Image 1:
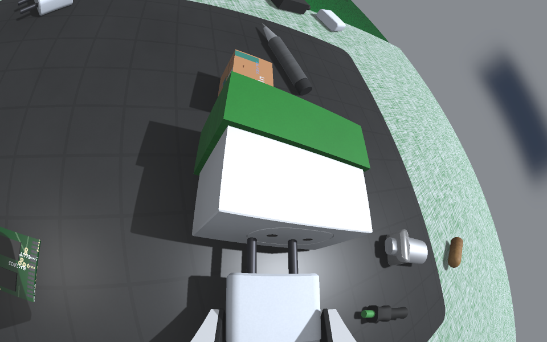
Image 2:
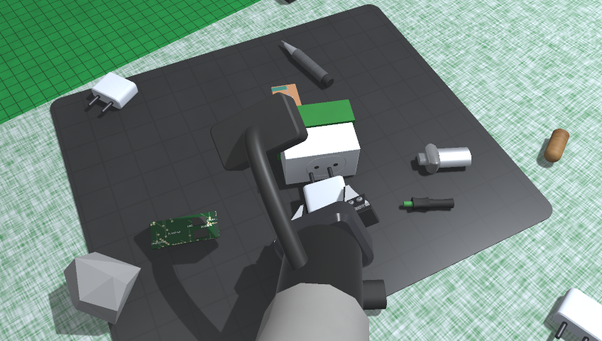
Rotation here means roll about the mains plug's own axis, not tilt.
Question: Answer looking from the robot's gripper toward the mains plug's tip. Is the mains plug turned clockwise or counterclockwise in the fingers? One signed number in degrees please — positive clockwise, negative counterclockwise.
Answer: 14
